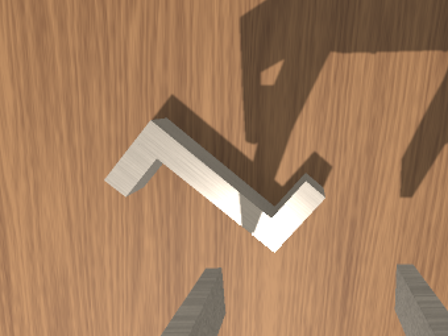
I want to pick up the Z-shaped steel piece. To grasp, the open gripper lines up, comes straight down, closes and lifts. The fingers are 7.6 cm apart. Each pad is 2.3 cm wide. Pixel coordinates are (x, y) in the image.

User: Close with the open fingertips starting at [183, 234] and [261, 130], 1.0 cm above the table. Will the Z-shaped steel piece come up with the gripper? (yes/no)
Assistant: yes
